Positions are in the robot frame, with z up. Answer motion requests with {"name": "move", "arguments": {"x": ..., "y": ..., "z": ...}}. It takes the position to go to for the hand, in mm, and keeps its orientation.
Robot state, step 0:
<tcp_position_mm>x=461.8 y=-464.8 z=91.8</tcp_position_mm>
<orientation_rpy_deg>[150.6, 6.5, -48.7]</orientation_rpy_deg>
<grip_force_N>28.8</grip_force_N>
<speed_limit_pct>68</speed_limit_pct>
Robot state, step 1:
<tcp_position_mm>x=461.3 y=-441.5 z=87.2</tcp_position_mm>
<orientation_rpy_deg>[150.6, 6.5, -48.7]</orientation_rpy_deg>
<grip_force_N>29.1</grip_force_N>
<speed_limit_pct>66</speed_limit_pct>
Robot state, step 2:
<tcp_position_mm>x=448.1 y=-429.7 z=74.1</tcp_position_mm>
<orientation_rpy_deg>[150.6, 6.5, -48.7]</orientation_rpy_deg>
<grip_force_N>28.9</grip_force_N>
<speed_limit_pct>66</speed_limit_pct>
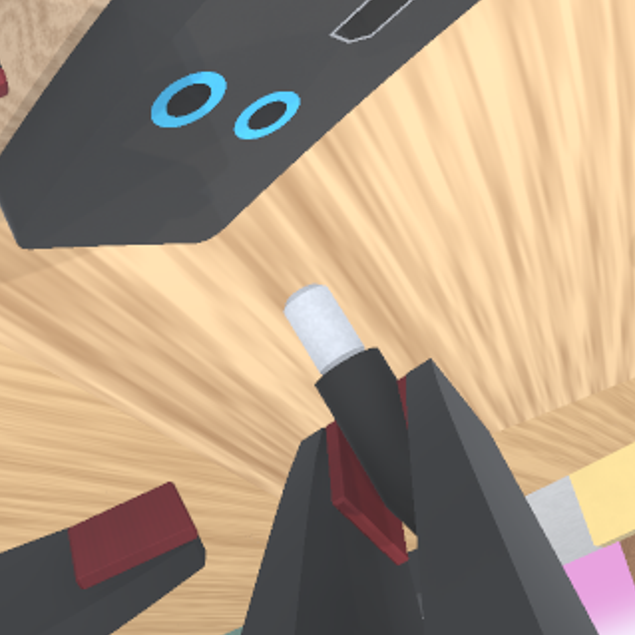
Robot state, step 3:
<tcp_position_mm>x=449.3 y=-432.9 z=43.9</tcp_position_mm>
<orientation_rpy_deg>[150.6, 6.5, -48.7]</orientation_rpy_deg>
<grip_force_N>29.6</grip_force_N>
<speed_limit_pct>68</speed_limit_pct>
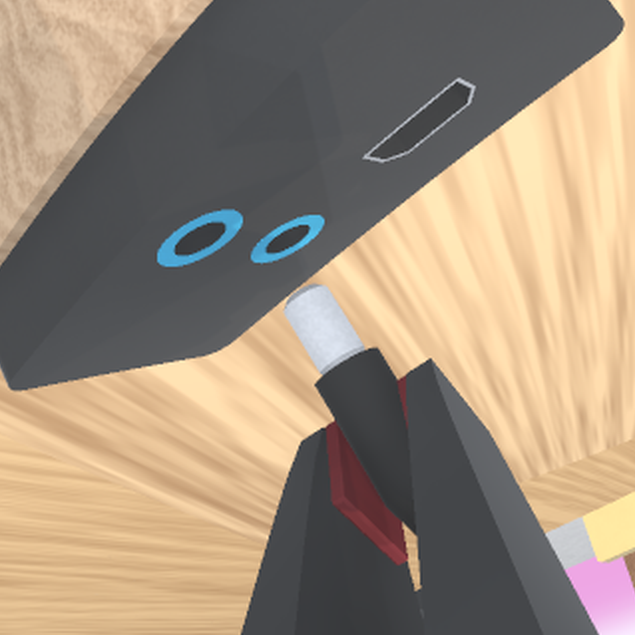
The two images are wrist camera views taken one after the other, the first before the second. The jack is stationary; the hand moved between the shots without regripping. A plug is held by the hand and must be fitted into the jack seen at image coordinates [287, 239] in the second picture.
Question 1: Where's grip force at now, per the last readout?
29.6 N
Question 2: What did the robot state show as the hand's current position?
x=449.3 y=-432.9 z=43.9
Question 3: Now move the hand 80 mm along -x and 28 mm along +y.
{"name": "move", "arguments": {"x": 369.3, "y": -404.9, "z": 43.9}}
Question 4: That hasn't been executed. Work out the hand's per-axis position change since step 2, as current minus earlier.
x=1.2 y=-3.2 z=-30.2
